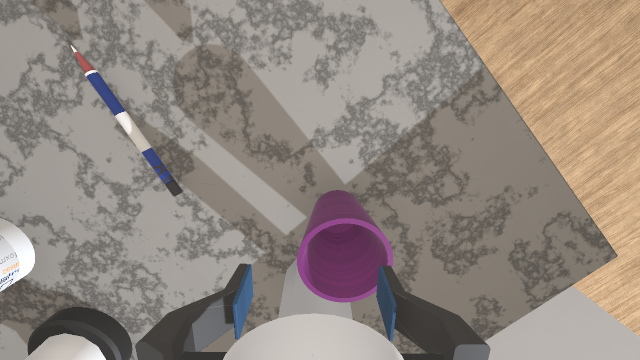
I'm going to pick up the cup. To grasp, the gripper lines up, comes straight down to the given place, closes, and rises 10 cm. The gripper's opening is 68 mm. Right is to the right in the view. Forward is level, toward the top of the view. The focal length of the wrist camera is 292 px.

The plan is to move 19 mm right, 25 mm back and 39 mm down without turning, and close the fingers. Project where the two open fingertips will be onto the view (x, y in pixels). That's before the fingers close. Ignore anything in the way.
(293, 275) and (390, 276)

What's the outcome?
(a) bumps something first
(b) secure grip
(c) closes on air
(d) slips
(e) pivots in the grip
b

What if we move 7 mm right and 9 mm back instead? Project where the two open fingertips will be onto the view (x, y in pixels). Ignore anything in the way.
(267, 293) and (389, 295)

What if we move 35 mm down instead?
(264, 246) and (366, 247)

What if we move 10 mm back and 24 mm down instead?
(261, 270) and (369, 271)

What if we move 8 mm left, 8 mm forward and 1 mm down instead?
(236, 265) and (362, 266)
